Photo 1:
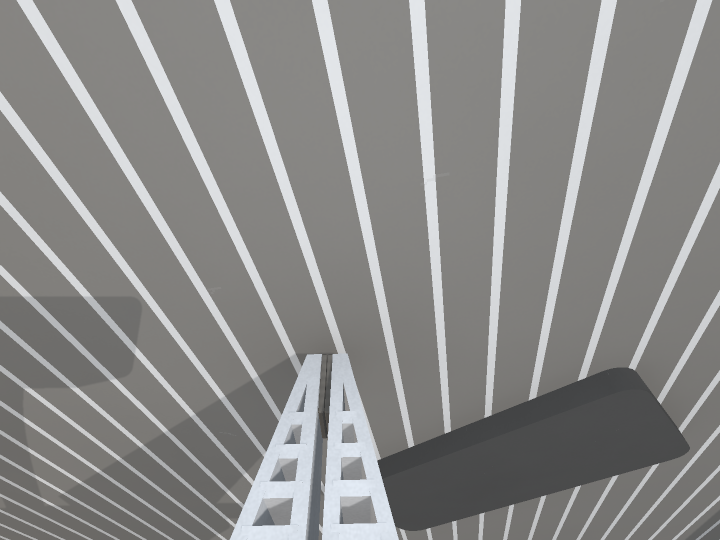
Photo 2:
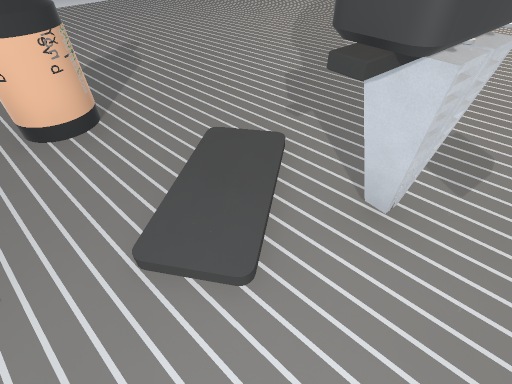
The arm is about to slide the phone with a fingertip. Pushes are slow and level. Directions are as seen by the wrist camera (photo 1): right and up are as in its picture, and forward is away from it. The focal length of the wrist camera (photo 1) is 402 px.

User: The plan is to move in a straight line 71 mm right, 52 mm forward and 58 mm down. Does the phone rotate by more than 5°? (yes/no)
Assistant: no
